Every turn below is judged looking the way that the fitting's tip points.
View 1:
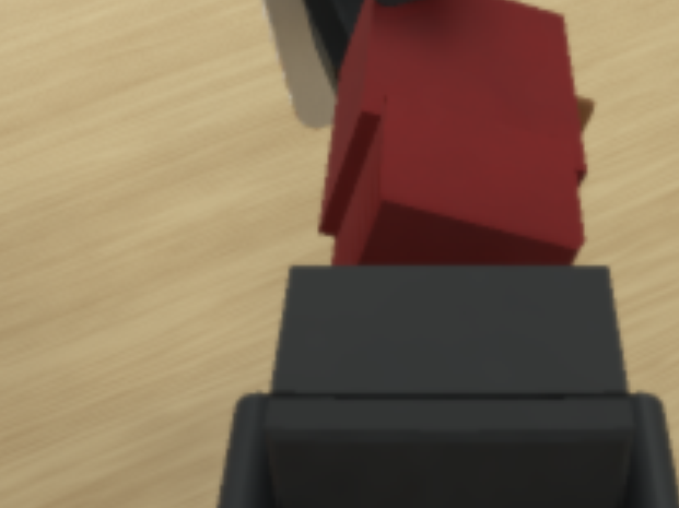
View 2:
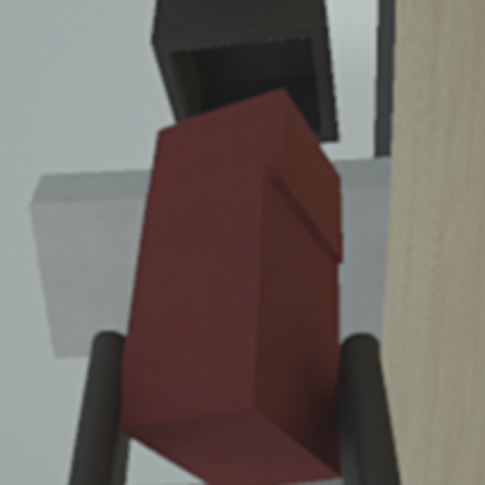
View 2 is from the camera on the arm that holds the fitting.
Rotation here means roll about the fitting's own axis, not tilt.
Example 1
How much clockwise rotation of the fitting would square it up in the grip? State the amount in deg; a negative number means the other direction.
28
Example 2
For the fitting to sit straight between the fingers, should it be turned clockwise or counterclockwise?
clockwise
